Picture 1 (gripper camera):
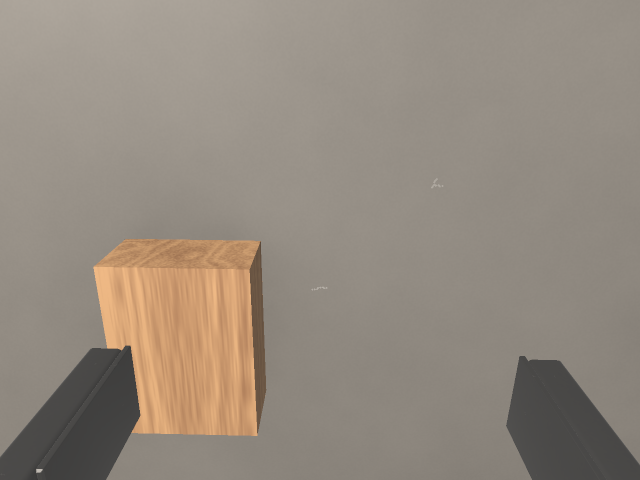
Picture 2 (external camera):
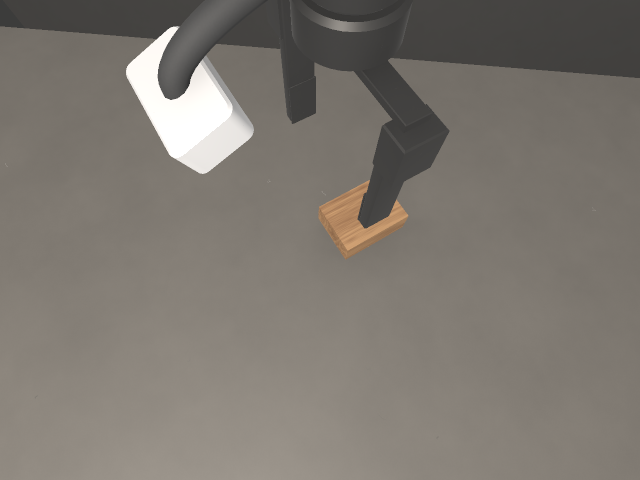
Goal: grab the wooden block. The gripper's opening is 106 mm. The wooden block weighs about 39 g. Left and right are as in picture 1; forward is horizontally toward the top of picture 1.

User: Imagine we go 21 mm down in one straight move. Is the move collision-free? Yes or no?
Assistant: No
